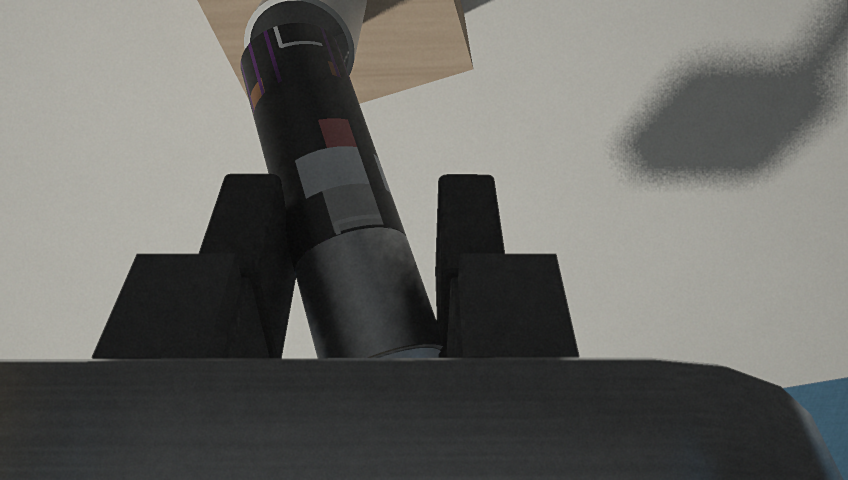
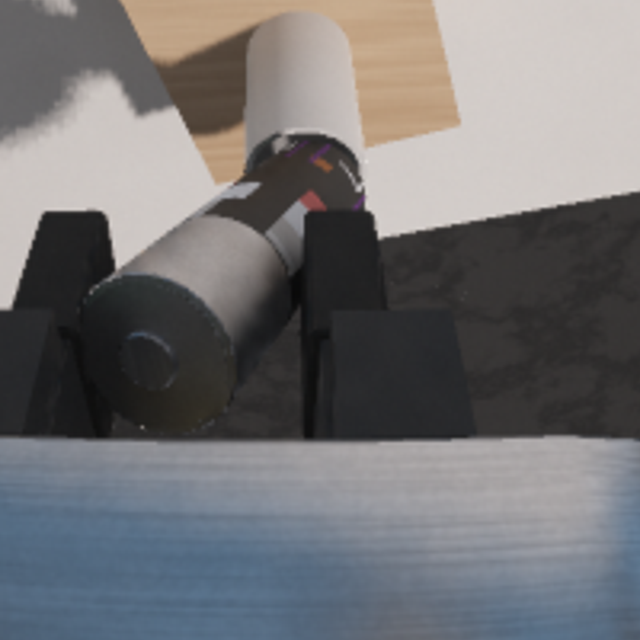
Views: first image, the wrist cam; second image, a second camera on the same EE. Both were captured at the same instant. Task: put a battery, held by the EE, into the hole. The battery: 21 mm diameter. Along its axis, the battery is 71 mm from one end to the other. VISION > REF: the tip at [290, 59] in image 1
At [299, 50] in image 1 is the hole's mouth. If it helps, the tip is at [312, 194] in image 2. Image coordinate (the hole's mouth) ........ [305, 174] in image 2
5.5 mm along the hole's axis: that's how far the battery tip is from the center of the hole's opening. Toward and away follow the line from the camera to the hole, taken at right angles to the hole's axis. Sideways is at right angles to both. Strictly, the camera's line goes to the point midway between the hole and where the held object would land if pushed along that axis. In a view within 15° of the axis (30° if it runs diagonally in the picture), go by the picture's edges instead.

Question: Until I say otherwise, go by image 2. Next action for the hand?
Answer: Tilt the battery's tail end 16° to the right and 28° further from the camera, pivoting on its tip. Move the battery 1 mm to the left. Then push it straight in.
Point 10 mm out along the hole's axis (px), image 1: [292, 68]
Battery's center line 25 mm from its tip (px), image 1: [320, 154]
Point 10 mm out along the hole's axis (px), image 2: [307, 211]
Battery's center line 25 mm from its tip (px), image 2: [271, 235]
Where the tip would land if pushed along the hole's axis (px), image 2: [310, 174]
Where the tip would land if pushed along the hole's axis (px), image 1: [294, 50]
